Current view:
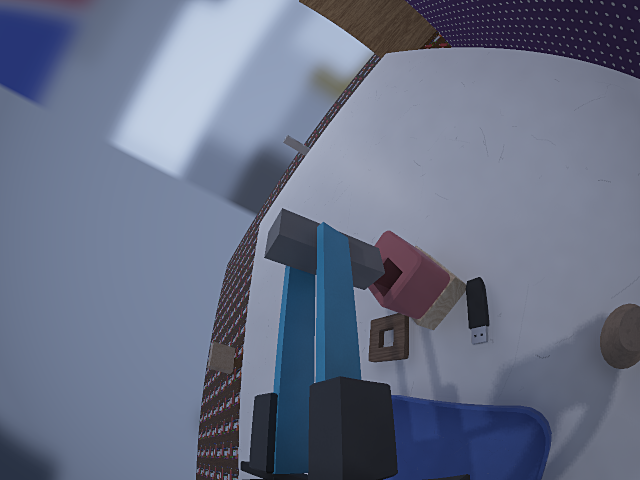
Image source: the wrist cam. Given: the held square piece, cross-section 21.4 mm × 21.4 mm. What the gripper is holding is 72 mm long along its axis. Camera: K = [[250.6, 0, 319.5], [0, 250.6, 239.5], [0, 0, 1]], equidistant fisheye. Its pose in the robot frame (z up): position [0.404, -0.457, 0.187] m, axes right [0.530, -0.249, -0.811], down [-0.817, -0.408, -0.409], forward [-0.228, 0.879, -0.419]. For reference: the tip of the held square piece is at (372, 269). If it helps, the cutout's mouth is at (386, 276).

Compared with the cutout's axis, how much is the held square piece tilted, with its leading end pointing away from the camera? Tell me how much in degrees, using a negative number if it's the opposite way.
-3

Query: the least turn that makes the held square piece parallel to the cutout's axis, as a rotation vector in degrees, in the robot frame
[1, 6, 0]

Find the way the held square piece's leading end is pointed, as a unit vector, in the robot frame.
[0.10, -0.02, -0.99]

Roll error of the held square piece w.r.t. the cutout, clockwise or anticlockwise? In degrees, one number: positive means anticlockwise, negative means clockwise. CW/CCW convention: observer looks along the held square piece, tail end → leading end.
-24

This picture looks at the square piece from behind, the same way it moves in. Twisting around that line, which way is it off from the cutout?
Clockwise.

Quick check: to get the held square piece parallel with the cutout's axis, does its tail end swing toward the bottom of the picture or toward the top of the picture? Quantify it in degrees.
Up, 5 degrees

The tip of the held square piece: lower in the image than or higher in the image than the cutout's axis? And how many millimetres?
Higher, 0.3 mm
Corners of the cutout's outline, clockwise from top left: (387, 257), (402, 272), (383, 297), (370, 280)
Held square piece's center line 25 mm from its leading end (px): (341, 258)
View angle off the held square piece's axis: 54 degrees
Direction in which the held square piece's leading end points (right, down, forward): [0.86, 0.33, 0.38]
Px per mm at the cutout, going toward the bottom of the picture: 1.4
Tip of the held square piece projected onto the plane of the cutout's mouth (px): (385, 275)
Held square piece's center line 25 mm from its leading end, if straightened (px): (344, 255)
